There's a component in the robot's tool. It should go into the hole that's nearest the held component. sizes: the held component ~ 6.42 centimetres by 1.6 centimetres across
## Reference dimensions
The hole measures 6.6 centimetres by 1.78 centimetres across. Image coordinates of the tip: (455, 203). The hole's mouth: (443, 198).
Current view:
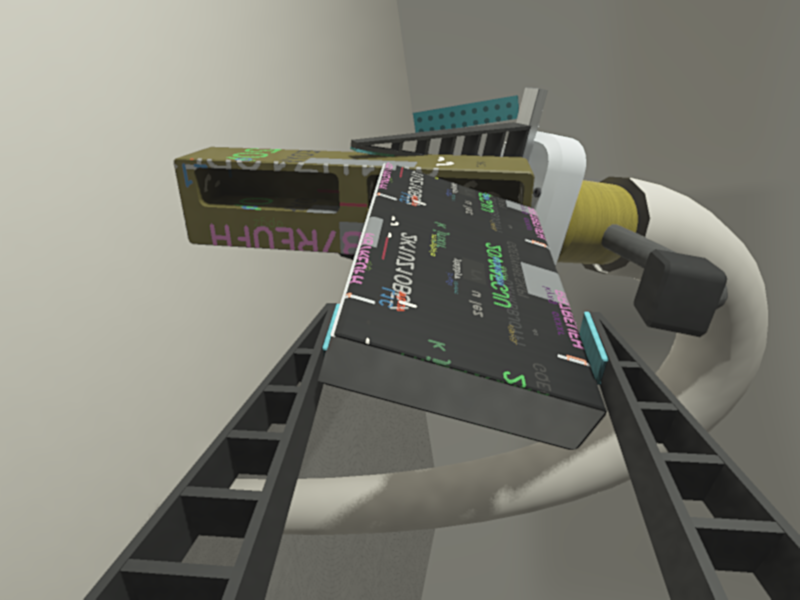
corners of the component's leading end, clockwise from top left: (384, 160), (538, 210), (521, 243), (374, 197)
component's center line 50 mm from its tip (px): (458, 268)
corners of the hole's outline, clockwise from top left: (366, 174), (525, 180), (520, 222), (367, 215)
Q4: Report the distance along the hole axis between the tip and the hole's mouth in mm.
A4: Unclear when looking along the axis: roughly 2 to 24 mm. A look from the side would settle it.
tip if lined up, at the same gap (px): (441, 204)
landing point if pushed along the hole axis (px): (457, 197)
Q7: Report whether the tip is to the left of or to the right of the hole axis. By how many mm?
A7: right, 5.7 mm
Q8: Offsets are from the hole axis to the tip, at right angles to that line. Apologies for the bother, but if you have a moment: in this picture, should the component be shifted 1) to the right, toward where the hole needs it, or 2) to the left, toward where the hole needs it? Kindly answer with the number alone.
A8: 2
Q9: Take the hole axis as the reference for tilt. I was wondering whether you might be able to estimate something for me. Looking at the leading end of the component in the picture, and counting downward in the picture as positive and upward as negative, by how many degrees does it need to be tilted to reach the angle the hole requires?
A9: +8.5°
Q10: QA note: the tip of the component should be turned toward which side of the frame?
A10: Right
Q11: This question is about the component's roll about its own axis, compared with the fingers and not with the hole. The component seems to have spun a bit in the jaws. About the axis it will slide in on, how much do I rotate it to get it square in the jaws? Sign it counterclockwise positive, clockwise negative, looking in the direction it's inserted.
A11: 17.6°
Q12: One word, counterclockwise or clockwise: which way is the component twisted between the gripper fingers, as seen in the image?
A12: clockwise
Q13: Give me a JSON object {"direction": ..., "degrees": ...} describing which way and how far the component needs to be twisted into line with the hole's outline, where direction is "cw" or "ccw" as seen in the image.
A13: {"direction": "ccw", "degrees": 17.2}
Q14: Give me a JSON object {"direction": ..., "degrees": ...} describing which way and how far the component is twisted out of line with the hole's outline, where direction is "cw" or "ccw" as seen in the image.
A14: {"direction": "cw", "degrees": 17.2}
